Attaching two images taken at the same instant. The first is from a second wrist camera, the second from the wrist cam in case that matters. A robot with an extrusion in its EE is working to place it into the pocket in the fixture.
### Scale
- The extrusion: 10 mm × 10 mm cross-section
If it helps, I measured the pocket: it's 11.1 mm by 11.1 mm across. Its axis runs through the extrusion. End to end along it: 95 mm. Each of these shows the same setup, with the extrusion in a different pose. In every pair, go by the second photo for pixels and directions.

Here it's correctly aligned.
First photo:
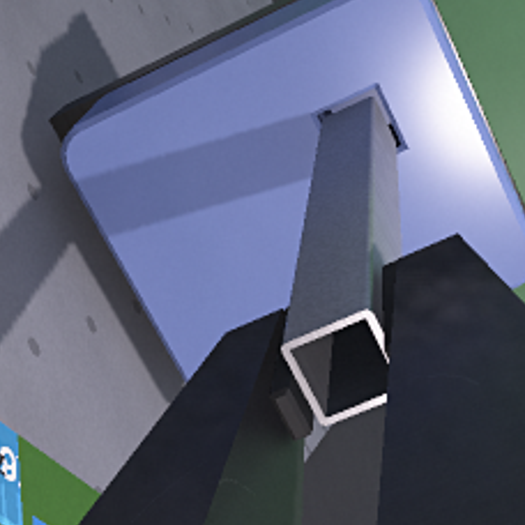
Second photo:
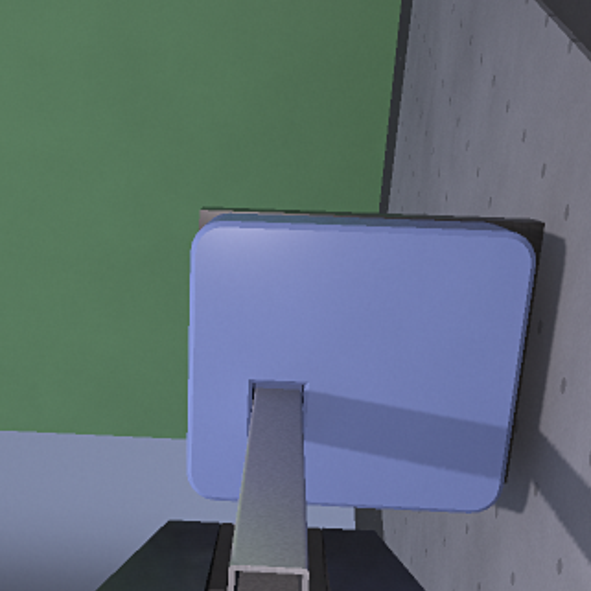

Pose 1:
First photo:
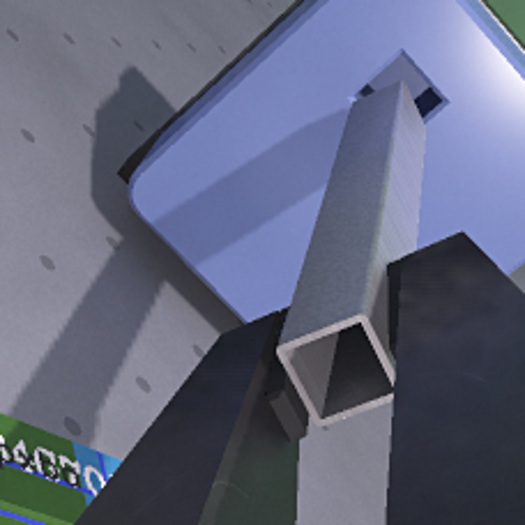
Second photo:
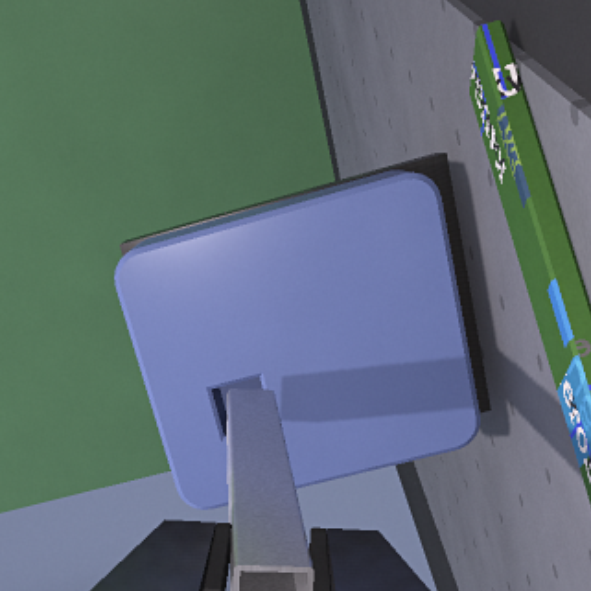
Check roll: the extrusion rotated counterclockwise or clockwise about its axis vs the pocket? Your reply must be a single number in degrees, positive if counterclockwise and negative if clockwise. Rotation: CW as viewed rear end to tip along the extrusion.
-16.8
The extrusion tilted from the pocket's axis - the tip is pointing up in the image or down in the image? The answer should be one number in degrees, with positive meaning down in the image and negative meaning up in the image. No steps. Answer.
0.1
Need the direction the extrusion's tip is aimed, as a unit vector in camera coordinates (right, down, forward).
[0.00, -0.37, 0.93]

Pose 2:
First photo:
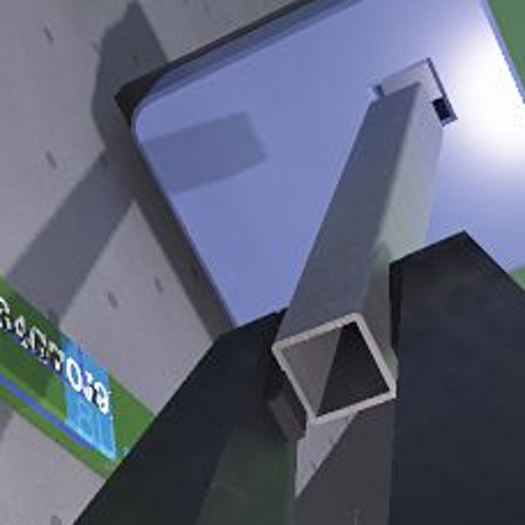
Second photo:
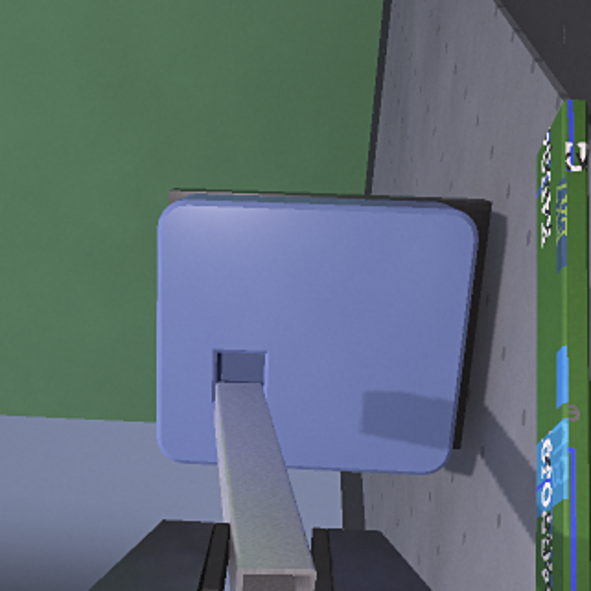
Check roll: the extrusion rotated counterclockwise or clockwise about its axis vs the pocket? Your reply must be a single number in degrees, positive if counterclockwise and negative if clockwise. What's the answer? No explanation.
0.0
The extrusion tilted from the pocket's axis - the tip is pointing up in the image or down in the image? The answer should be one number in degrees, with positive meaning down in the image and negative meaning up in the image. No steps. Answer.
-0.4
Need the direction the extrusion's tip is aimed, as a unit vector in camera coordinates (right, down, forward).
[-0.03, -0.39, 0.92]

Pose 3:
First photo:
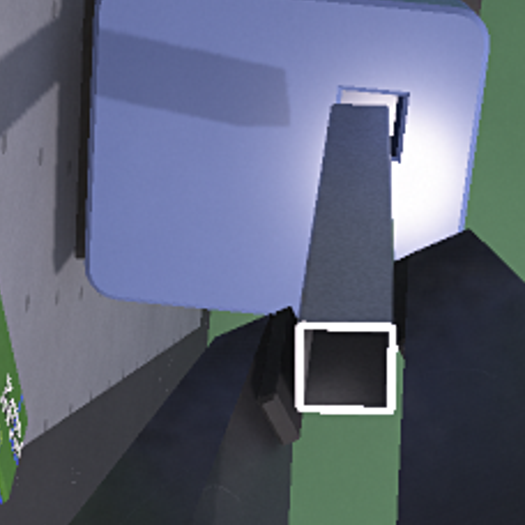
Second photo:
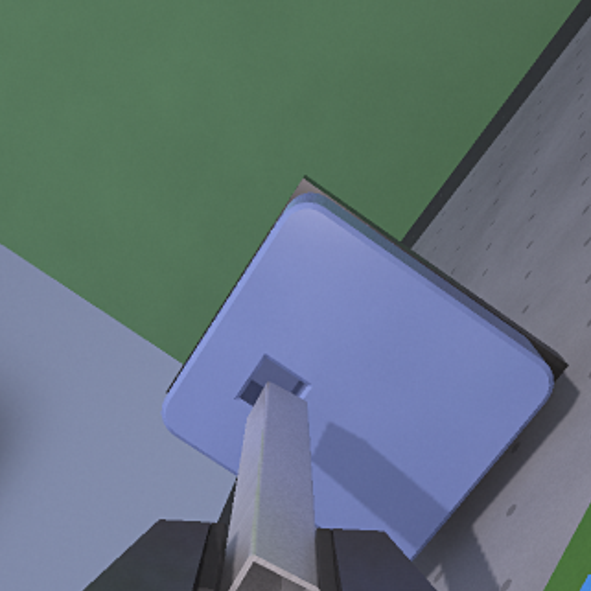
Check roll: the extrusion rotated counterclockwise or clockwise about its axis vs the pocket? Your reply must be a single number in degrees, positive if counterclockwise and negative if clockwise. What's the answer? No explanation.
5.0
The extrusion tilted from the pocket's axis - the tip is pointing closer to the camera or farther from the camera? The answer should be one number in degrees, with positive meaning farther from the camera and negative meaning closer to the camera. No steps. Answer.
2.7
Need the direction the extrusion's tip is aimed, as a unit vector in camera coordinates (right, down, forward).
[0.07, -0.37, 0.93]

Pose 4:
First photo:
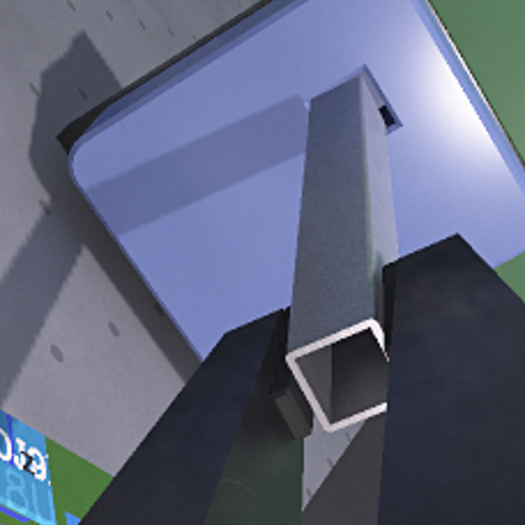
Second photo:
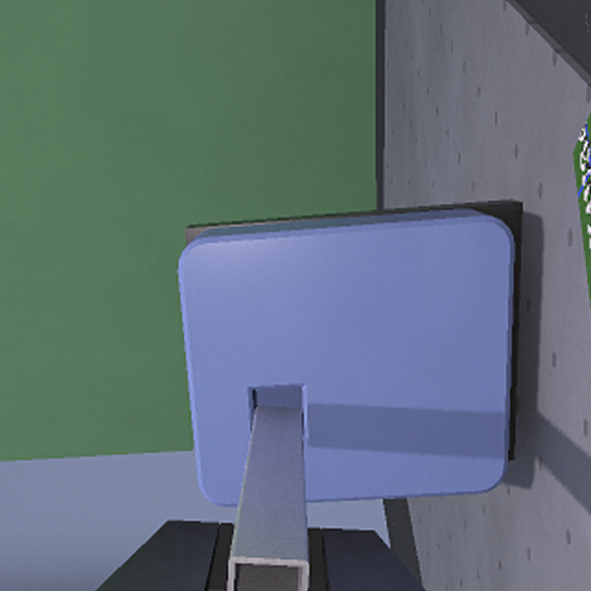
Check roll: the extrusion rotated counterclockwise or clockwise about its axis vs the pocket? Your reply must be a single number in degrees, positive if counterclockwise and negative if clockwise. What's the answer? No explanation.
-6.3
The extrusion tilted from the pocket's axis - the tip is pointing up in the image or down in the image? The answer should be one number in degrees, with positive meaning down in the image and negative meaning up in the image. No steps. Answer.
3.0
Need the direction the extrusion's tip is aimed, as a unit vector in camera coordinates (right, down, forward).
[0.07, -0.32, 0.94]
